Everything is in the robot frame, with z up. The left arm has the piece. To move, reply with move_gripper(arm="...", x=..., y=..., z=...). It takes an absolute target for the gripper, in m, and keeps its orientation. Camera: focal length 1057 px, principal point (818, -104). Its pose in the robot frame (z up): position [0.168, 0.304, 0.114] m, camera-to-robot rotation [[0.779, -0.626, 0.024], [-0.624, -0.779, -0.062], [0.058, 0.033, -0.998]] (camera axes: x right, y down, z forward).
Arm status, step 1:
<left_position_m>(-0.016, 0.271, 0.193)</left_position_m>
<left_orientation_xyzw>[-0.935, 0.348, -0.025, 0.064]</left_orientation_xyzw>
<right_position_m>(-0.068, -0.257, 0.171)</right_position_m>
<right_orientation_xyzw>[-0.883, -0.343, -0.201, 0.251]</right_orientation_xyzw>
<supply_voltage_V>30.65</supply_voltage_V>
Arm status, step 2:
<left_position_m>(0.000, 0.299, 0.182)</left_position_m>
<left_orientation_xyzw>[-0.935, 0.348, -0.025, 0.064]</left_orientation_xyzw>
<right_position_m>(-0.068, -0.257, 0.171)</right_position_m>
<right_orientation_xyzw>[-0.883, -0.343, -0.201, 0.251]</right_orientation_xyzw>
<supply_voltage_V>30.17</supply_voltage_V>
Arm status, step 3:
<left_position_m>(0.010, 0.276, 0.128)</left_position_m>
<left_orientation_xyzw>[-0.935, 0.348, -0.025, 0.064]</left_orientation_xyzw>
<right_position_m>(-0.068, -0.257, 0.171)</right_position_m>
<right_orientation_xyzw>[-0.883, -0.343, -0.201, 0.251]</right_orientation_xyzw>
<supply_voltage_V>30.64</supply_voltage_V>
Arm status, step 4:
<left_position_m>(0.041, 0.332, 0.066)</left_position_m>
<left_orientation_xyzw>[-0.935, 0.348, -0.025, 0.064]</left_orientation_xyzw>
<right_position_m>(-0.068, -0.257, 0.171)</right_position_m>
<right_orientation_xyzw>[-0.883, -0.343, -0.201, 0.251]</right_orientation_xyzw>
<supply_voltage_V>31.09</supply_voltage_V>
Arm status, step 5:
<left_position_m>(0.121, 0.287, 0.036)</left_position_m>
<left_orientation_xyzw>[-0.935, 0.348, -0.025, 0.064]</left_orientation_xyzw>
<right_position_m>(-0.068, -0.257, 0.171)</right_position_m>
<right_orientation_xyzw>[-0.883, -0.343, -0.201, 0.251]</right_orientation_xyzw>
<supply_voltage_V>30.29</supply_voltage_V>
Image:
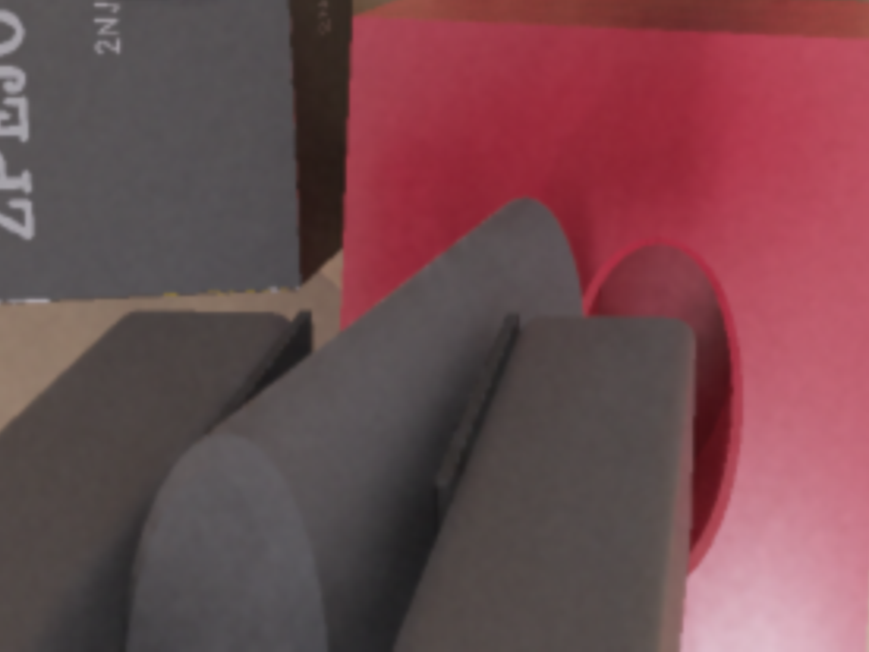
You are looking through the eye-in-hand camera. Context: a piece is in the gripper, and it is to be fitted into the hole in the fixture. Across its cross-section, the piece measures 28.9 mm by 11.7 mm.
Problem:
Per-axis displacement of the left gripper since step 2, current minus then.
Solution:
(0.121, -0.012, -0.146)
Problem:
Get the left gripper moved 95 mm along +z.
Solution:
move_gripper(arm="left", x=0.121, y=0.287, z=0.131)
